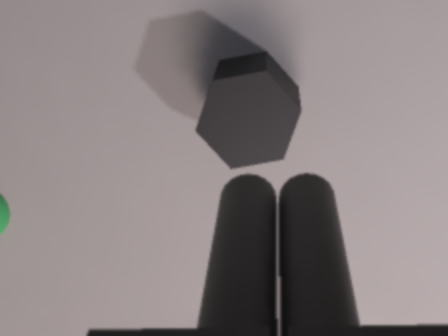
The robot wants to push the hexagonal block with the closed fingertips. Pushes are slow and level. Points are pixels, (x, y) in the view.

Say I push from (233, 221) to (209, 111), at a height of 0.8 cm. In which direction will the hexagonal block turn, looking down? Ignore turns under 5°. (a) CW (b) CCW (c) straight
a
